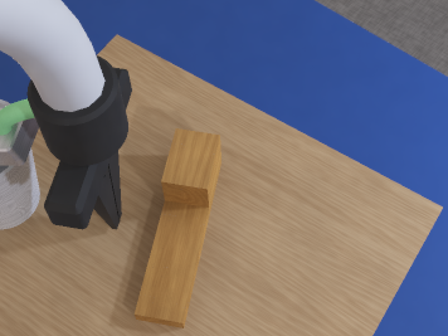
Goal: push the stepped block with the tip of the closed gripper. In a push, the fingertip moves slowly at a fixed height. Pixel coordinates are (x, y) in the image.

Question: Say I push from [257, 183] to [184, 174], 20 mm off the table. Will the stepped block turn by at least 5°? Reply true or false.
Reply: true
